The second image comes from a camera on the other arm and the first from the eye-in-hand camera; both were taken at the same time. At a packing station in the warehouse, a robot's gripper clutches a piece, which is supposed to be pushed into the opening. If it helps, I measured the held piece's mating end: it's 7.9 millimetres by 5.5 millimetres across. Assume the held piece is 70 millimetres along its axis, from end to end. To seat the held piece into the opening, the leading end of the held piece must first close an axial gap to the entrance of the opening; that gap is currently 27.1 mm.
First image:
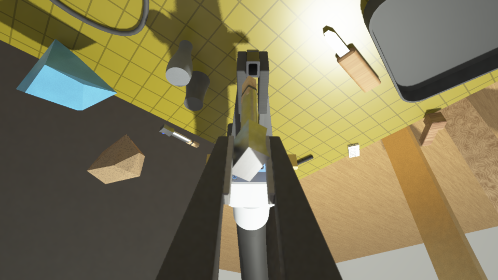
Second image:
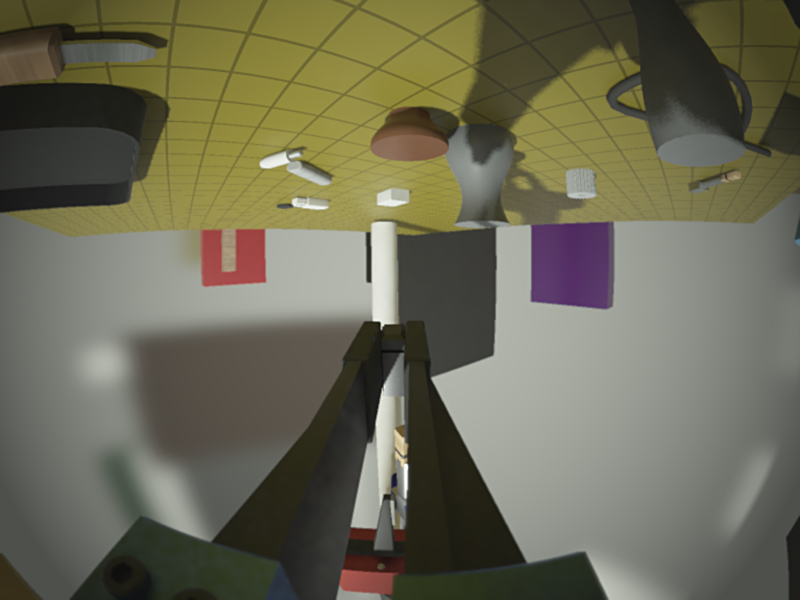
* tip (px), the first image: [249, 82]
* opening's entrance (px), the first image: [253, 69]
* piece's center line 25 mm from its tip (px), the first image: [249, 104]
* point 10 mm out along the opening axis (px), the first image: [253, 75]
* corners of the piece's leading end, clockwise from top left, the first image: [248, 74], [256, 79], [249, 90], [241, 86]
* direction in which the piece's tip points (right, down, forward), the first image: [0.00, -0.60, 0.80]
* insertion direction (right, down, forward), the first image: [0.00, -0.59, 0.81]
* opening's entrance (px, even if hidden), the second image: [395, 387]
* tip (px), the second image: [403, 430]
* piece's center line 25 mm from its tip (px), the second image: [404, 465]
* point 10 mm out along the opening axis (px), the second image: [396, 406]
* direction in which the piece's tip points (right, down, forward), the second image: [-0.02, -0.93, -0.36]
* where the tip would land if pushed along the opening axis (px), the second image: [402, 383]
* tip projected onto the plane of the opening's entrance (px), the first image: [249, 65]

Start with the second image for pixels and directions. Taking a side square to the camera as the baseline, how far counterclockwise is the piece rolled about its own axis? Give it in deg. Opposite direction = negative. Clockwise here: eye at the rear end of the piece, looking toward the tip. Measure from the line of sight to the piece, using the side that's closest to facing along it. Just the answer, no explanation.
-29

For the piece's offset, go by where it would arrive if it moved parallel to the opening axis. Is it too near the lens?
No

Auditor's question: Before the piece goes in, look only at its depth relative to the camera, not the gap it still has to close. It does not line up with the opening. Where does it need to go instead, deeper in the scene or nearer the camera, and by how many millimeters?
Nearer the camera, 2.4 mm

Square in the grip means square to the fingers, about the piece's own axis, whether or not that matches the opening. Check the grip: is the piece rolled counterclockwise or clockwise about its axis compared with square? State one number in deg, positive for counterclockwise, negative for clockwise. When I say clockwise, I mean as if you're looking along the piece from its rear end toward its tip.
-31

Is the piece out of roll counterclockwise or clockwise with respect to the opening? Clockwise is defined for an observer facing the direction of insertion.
clockwise

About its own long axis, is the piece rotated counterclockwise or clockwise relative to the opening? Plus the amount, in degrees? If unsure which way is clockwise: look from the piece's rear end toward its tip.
31° clockwise

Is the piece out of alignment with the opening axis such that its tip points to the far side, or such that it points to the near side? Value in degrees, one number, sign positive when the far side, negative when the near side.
1

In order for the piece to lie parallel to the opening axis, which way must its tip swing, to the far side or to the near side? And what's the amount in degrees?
1° to the near side

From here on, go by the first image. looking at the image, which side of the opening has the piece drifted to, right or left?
left

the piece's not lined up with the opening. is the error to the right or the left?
to the left
